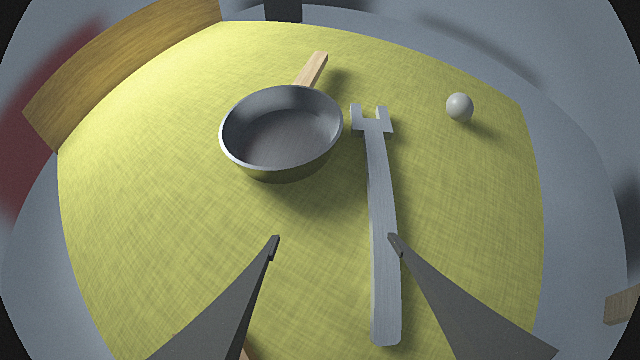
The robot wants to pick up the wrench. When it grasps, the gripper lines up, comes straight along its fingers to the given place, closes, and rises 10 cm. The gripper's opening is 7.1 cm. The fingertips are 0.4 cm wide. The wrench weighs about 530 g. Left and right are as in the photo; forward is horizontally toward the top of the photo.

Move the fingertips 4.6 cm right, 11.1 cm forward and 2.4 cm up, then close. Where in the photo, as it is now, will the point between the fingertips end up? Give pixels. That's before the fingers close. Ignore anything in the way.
(382, 101)

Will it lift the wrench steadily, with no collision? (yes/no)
no
